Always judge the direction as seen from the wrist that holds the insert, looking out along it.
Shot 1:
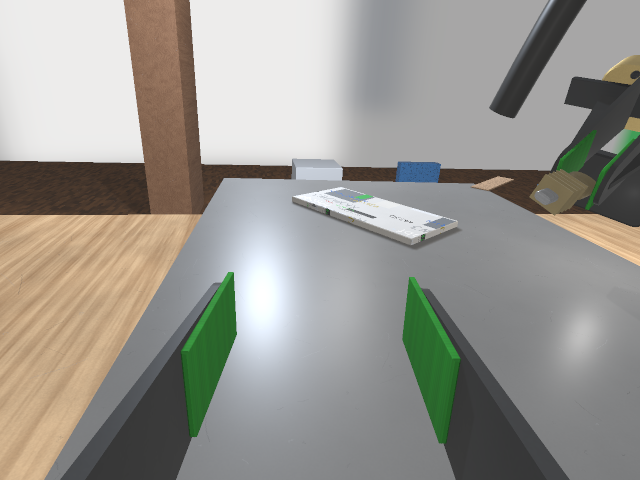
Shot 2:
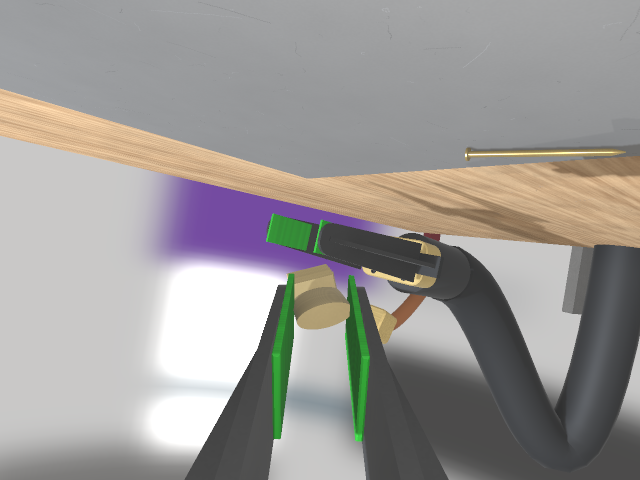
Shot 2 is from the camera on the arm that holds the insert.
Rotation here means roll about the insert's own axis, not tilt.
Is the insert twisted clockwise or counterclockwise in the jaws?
Counterclockwise
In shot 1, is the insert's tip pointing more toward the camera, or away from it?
Toward
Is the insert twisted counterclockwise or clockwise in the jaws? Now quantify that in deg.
Counterclockwise, 14°
